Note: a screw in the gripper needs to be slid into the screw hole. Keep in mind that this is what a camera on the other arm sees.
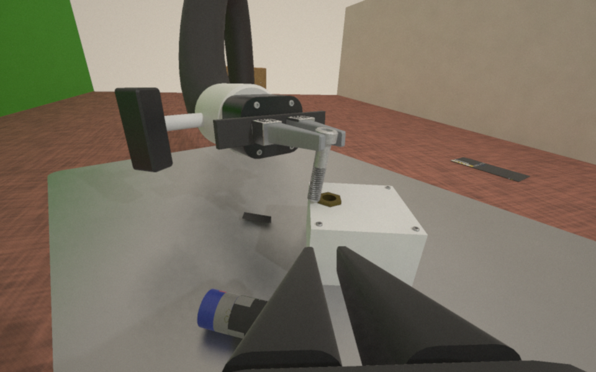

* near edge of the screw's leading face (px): (313, 201)
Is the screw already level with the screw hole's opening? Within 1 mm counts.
yes
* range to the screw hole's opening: 20.3 cm
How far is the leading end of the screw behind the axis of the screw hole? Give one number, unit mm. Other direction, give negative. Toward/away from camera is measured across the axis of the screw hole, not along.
-5.8
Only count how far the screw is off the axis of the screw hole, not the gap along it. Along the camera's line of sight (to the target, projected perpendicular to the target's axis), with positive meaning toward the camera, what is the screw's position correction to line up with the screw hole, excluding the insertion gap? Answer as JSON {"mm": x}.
{"mm": -5.8}
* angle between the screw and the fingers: 97 degrees
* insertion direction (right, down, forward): [-0.05, 0.91, 0.42]
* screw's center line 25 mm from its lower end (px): (319, 168)
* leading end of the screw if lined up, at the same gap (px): (329, 197)
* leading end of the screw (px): (313, 198)
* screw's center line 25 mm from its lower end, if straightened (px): (315, 168)
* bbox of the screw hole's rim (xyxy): [322, 194, 336, 201]
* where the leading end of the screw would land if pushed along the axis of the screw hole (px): (313, 199)
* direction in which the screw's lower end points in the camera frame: [-0.15, 0.90, 0.41]
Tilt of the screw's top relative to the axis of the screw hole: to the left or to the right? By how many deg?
6 degrees right
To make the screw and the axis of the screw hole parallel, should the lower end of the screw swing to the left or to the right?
right
